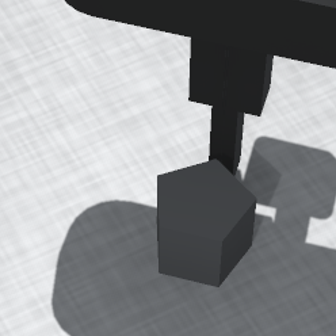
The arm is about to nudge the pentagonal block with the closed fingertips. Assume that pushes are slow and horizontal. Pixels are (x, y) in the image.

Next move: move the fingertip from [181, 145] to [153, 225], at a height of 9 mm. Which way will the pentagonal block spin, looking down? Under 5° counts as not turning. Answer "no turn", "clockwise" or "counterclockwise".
counterclockwise
